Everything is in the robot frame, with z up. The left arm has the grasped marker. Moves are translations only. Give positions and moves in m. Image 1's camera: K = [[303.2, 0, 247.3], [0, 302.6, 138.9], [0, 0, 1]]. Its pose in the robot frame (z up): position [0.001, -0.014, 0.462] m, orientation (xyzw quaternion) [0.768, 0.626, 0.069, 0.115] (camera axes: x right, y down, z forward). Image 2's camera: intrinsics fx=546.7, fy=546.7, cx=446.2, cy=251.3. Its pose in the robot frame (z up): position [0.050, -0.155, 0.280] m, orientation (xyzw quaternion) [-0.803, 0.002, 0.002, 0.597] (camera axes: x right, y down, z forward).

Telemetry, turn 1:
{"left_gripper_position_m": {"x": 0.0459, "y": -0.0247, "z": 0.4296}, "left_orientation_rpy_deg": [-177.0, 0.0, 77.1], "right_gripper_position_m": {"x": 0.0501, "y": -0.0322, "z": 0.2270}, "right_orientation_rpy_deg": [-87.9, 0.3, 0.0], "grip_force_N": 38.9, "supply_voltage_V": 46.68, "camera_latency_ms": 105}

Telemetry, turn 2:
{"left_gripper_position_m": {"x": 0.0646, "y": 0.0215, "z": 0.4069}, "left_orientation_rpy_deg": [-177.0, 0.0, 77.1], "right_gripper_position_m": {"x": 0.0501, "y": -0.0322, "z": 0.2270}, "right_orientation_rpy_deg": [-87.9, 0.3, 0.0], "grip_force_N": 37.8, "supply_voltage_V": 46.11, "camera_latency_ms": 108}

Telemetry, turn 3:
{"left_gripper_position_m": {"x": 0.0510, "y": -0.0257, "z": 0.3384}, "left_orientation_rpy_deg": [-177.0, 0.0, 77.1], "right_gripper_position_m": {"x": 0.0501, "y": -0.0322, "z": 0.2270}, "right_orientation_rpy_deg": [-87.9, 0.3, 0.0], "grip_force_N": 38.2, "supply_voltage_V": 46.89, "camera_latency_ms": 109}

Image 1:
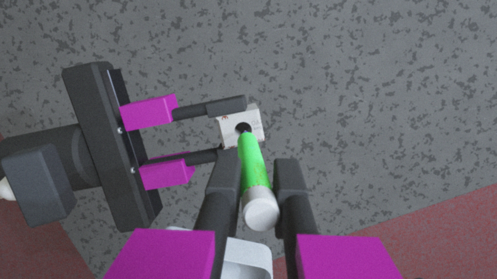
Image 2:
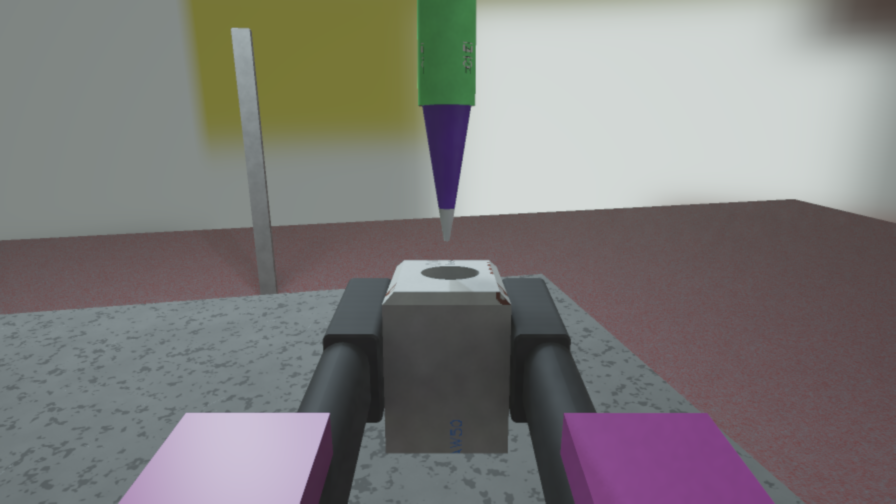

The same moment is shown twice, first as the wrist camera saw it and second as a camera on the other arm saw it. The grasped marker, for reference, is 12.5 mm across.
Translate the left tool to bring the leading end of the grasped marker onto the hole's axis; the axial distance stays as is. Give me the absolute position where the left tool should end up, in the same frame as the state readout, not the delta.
{"x": 0.0518, "y": -0.0270, "z": 0.3385}
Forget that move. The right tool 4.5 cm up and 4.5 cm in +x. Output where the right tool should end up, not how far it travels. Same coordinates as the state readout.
{"x": 0.0951, "y": -0.0322, "z": 0.2720}
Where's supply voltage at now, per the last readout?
46.89 V
